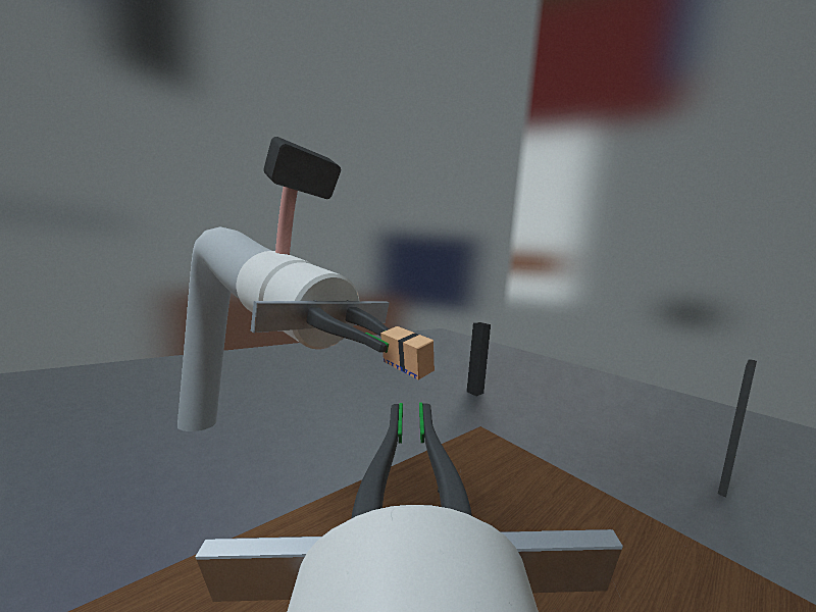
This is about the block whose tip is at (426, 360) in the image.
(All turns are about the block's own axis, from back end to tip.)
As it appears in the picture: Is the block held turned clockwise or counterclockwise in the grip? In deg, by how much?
Counterclockwise, 16.3 degrees
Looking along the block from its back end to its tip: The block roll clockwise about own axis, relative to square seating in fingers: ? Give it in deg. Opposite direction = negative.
+16.3
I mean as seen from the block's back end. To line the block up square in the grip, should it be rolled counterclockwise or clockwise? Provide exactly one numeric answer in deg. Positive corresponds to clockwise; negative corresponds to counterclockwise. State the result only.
-16.3
